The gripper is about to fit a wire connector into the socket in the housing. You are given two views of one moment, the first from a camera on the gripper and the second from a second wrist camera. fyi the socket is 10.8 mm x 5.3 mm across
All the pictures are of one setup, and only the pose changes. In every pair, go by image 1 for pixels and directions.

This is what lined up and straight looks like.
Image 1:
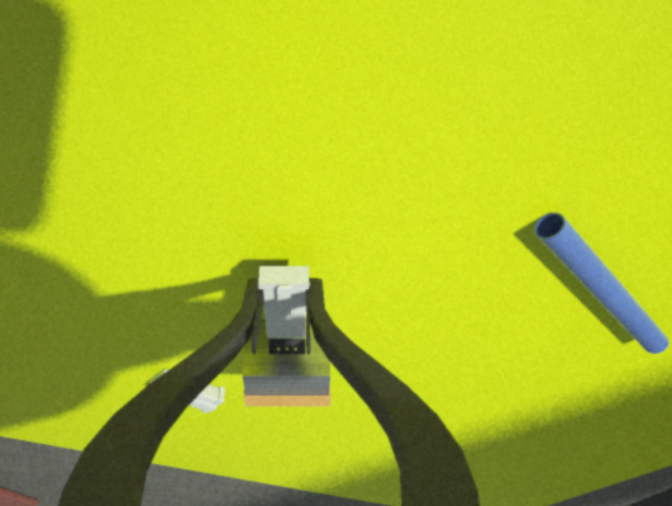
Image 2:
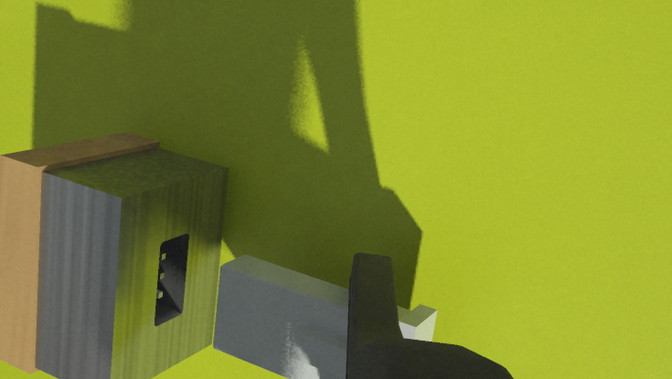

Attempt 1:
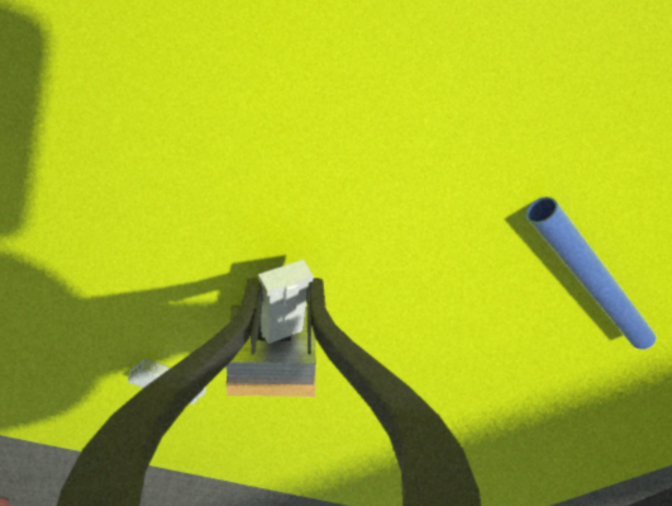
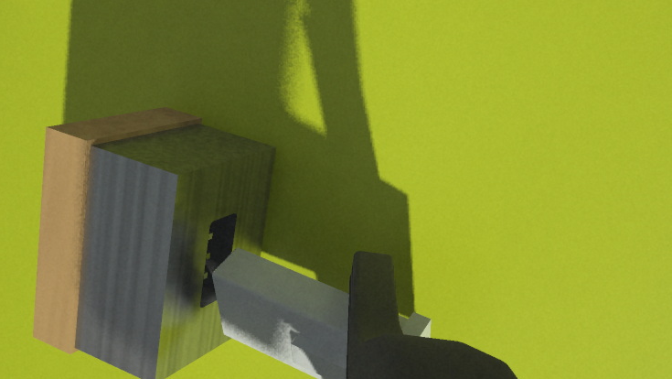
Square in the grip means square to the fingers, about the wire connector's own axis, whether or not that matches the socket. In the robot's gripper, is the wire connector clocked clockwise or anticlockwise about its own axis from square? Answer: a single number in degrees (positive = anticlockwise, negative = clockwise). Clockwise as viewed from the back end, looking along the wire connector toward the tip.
+26.0
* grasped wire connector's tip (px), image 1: (281, 330)

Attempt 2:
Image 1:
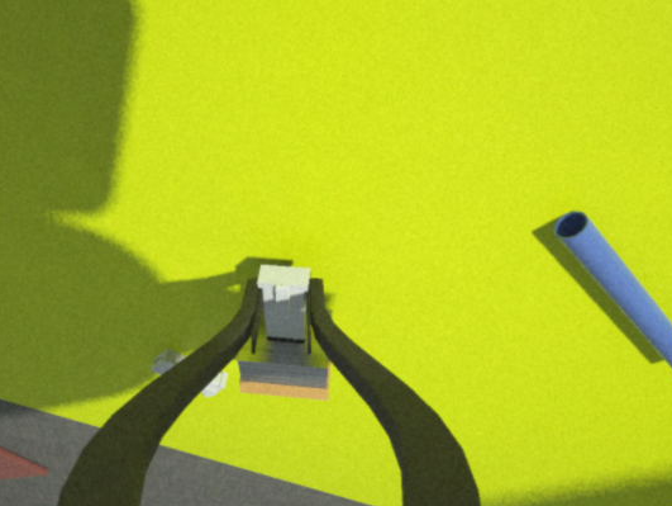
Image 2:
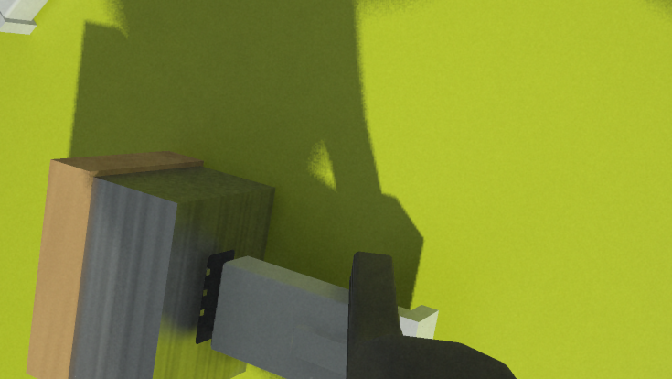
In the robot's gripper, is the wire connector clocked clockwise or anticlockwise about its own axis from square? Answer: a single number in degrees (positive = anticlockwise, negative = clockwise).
-5.9
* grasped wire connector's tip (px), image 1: (286, 330)

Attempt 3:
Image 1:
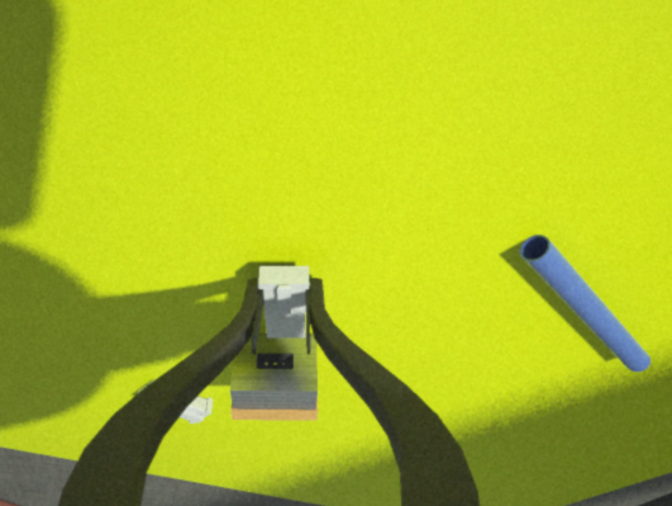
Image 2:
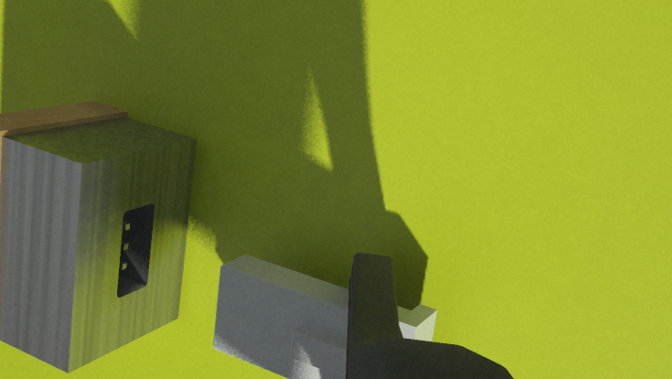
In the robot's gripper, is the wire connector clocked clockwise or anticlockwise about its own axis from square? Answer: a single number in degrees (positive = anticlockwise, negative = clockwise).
0.0
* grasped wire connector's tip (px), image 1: (286, 330)

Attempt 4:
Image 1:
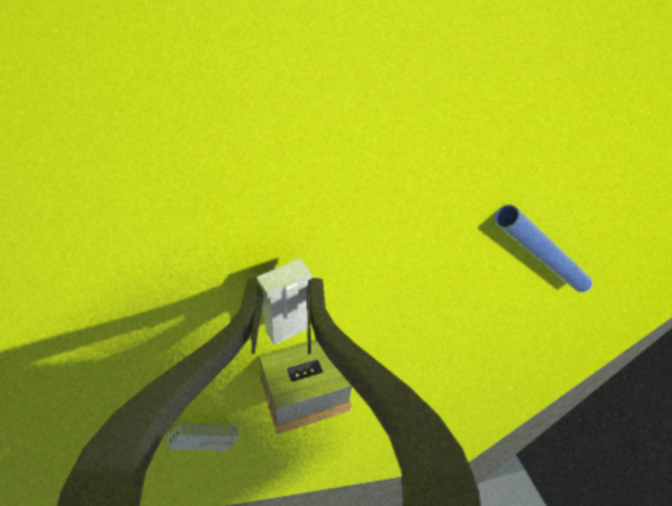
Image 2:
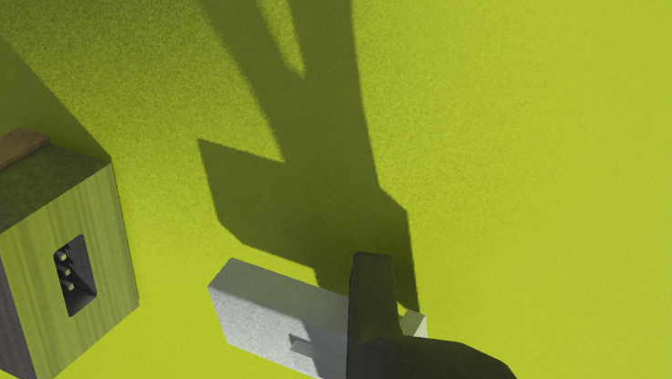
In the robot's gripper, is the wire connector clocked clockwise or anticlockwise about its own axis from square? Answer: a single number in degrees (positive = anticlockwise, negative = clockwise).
+30.0
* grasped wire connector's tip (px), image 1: (286, 330)

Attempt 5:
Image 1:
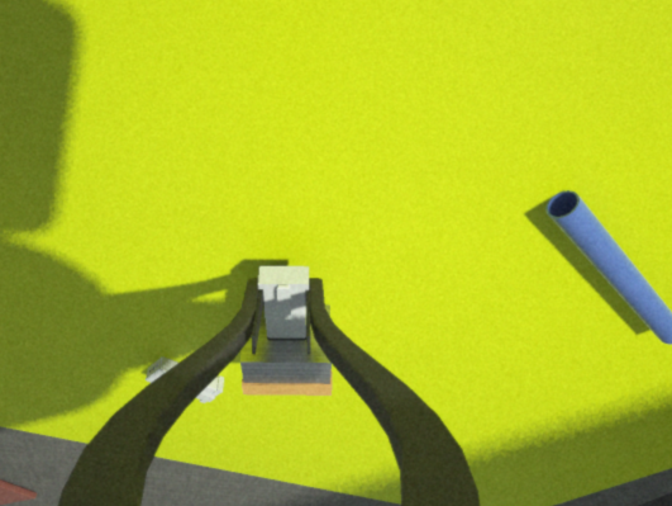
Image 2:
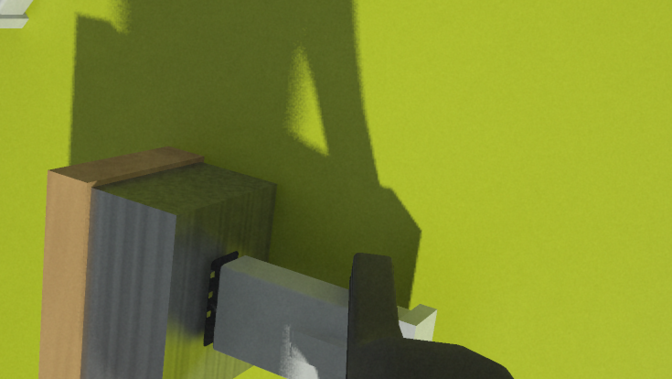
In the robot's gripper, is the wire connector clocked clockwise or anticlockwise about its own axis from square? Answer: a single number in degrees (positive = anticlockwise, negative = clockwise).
-0.7
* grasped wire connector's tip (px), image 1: (286, 330)
